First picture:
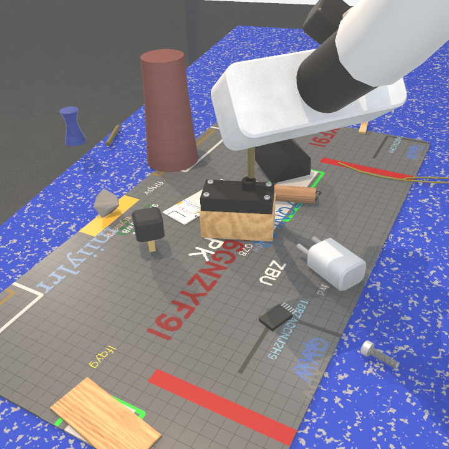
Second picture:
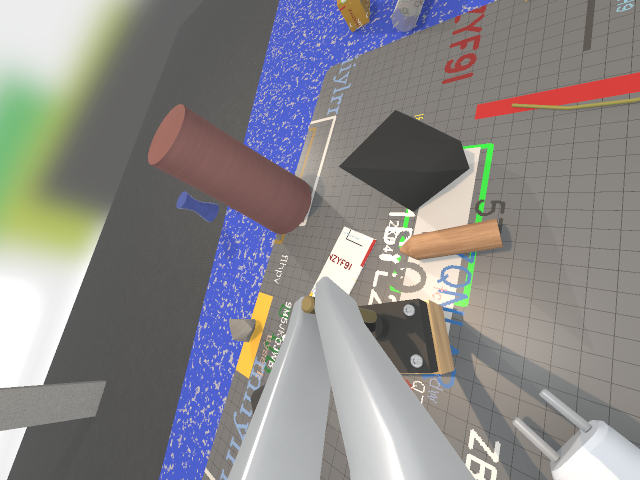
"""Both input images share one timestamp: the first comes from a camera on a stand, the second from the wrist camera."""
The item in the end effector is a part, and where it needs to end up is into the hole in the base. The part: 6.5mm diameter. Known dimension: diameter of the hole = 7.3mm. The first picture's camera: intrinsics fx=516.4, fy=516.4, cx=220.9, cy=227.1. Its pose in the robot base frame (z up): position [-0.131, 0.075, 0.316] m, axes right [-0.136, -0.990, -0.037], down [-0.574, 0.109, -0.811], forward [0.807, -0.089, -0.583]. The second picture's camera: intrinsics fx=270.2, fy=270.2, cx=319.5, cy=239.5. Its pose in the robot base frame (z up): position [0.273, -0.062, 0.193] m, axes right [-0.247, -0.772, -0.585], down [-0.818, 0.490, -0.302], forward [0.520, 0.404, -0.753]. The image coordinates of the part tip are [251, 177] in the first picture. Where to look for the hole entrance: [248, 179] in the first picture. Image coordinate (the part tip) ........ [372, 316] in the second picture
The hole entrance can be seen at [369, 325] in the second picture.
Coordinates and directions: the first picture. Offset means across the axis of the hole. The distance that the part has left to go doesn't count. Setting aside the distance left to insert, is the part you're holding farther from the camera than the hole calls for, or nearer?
Farther

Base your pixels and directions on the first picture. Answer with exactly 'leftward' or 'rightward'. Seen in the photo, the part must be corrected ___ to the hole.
leftward

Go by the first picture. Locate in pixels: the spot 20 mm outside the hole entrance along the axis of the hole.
[248, 161]

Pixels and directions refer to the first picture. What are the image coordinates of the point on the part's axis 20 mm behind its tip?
[251, 159]

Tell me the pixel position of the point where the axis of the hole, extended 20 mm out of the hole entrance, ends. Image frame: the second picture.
[350, 322]

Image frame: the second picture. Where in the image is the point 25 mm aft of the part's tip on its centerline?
[348, 312]

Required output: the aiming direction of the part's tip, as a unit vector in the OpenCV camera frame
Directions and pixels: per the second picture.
[0.59, 0.30, 0.75]

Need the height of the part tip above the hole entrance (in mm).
0

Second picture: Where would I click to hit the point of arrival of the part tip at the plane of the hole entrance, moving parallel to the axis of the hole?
[372, 316]

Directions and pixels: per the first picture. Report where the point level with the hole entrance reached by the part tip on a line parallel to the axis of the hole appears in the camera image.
[251, 177]
